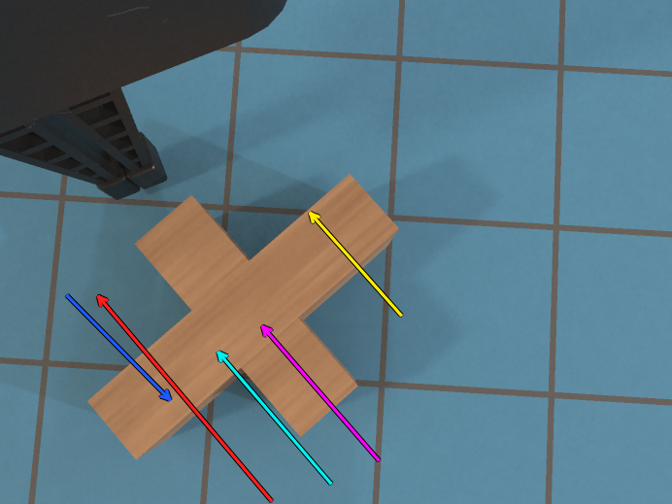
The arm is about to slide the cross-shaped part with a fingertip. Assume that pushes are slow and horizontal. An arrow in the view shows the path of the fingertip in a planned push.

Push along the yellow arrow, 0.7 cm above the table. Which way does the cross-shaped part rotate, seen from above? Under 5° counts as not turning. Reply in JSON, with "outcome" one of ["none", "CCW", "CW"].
{"outcome": "CCW"}
